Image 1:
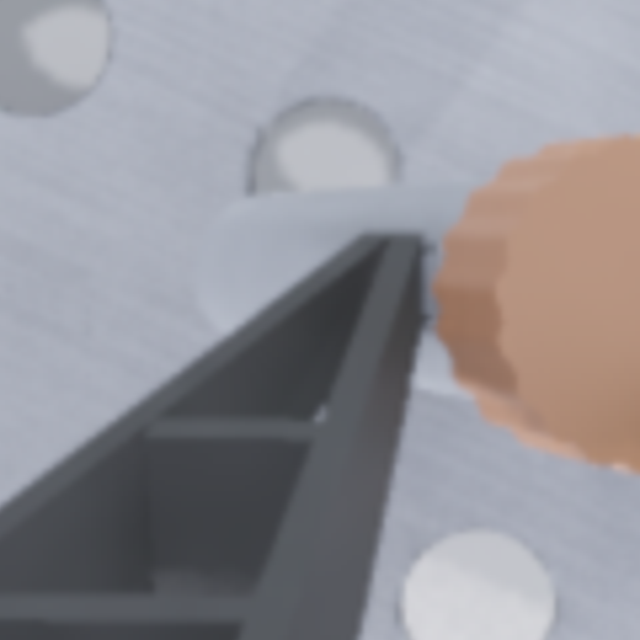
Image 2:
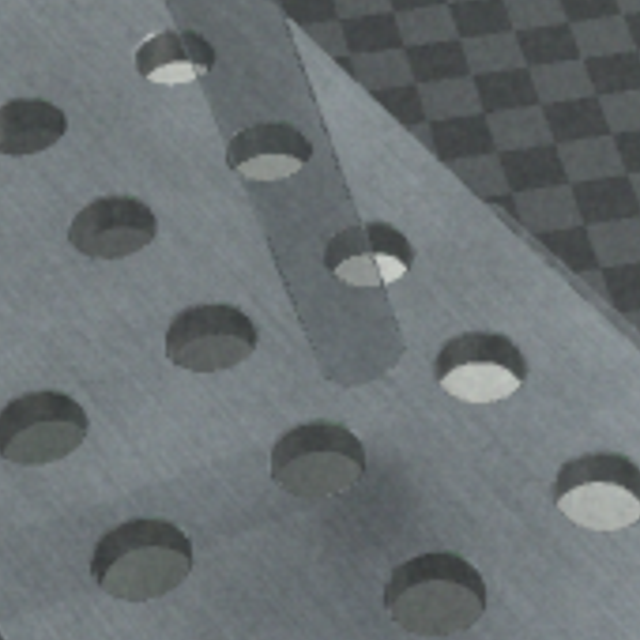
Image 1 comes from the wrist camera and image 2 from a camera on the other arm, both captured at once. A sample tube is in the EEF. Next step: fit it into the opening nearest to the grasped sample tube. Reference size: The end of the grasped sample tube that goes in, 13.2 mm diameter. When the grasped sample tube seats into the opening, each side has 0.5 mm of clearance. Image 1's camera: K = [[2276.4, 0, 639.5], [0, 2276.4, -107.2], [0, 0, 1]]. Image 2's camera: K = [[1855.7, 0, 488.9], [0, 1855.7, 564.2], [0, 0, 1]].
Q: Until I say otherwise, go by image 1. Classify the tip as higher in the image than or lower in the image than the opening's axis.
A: lower
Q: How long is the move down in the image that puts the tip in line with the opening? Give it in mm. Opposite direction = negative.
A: -9
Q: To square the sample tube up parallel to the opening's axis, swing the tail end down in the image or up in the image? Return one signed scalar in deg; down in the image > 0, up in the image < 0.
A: -1
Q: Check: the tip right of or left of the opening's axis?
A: left
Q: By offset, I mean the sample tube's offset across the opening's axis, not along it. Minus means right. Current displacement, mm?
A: 3 mm
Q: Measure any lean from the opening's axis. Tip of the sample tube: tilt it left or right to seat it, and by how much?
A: Right by 17°
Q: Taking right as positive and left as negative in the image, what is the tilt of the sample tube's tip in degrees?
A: -17°
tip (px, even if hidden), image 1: [266, 270]
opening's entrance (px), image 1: [322, 172]
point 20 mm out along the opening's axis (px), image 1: [304, 161]
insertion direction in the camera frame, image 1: [-0.06, 0.17, 0.98]
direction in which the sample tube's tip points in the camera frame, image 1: [-0.35, 0.14, 0.93]
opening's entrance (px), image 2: [317, 457]
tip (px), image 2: [363, 358]
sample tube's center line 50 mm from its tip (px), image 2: [245, 58]
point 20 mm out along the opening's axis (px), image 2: [306, 369]
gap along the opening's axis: 15 mm
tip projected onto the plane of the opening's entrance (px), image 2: [369, 424]
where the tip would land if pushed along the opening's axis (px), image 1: [283, 270]
